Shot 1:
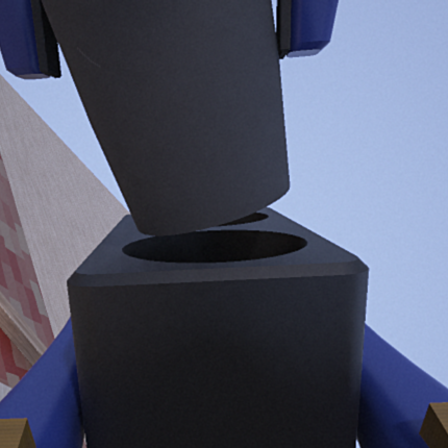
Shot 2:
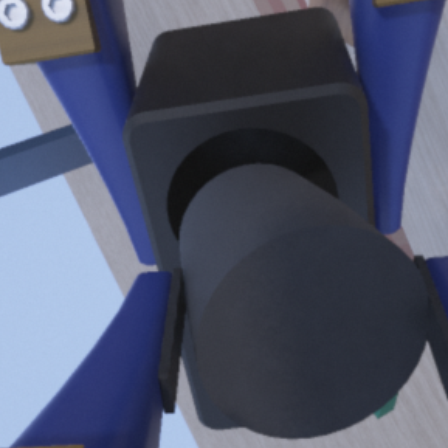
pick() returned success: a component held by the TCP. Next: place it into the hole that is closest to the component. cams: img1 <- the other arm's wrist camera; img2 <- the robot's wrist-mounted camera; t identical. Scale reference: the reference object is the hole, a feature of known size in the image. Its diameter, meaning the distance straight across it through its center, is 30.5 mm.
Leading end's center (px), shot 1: (211, 205)
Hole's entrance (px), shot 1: (212, 243)
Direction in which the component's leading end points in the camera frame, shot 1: [0.29, 0.87, 0.40]
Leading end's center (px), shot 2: (254, 237)
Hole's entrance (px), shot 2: (252, 209)
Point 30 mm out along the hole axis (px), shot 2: (254, 311)
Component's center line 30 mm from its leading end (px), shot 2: (304, 318)
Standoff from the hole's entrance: 6.1 mm
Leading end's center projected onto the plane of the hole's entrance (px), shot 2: (254, 219)
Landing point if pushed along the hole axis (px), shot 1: (212, 241)
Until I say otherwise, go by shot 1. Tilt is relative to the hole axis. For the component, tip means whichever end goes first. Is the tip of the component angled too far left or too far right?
Too far right
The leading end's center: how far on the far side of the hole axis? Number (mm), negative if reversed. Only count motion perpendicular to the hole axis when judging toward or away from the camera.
2.2
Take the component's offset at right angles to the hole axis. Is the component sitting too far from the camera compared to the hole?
Yes
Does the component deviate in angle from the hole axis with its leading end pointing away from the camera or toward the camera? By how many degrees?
Away, 8.1 degrees
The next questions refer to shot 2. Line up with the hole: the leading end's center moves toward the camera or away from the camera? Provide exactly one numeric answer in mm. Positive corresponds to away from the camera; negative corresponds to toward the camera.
-2.2
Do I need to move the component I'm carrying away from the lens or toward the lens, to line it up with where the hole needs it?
I need to move it toward the lens.
